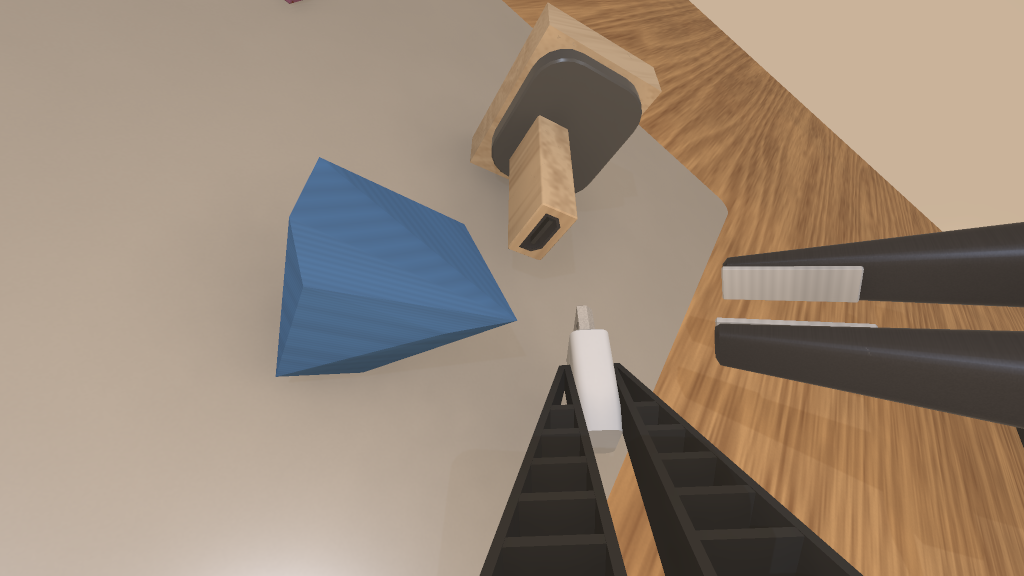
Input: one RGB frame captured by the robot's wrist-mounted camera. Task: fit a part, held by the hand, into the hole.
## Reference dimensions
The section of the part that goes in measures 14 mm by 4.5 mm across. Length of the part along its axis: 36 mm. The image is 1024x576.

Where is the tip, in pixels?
(582, 318)

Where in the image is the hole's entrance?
(541, 234)

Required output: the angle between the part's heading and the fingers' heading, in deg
32°

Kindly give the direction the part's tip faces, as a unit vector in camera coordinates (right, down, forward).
[-0.03, -0.80, 0.60]

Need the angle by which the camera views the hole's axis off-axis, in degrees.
45°

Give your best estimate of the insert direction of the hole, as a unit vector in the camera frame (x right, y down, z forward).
[0.01, -0.79, 0.62]

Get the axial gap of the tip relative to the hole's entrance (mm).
24.6 mm

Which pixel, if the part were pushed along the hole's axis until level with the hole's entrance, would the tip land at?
(576, 255)

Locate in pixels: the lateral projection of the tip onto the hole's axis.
(544, 298)

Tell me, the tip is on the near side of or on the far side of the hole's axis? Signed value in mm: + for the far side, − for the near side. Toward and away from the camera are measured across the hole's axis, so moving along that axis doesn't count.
+11.0

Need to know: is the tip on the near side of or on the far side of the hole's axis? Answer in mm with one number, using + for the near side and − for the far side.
-11.0

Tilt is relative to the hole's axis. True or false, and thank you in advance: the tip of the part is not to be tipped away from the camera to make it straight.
False

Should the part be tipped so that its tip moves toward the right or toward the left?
Its tip should move toward the right.

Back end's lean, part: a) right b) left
a

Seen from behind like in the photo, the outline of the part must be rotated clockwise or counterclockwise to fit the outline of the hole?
clockwise

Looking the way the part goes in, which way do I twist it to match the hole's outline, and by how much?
Clockwise, 31°
